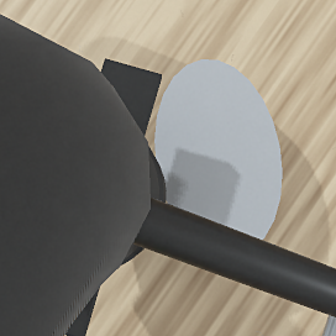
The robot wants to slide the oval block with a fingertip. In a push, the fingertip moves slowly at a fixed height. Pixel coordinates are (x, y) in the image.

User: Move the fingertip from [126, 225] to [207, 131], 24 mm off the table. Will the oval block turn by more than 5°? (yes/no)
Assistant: yes
